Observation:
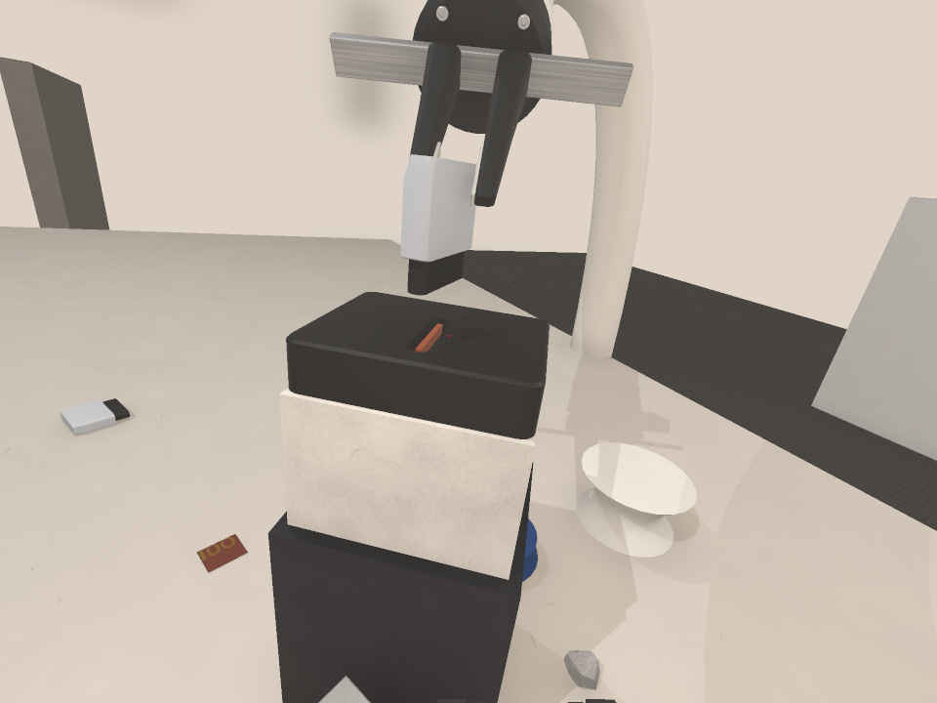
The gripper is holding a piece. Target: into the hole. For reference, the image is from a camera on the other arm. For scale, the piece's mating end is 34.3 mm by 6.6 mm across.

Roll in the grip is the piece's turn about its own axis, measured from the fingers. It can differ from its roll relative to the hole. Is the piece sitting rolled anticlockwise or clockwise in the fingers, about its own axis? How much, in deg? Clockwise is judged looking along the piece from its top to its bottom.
Clockwise, 17 degrees
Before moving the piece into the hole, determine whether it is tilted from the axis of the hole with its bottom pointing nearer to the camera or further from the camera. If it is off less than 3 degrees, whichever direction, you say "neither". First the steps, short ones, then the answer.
If it were straight, the piece would be seen about 76° from end-on
It's seen about 76° from end-on
Its top leans 76 - 76 = 0°
Answer: neither
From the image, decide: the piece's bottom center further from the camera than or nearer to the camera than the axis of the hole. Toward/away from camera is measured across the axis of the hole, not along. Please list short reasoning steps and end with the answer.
Bottom at (437, 284), hole at (430, 333)
Gap along the axis ≈ 16.5 mm
Pushed straight in, it lands at (433, 330)
Its miss has a component of 3.7 px further from the camera
Scale that way ≈ 0.99 px/mm
Offset = 3.7 / 0.99 = 3.7 mm
Answer: Further
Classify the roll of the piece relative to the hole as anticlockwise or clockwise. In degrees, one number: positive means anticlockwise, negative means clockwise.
-10
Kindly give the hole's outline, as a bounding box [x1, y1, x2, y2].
[403, 317, 452, 353]
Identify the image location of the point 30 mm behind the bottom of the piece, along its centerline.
(444, 190)
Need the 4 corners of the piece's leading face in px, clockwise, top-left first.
(403, 292), (448, 274), (464, 277), (423, 296)
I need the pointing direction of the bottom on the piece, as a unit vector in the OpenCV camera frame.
[-0.10, 0.92, 0.38]
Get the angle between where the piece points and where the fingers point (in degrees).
59 degrees
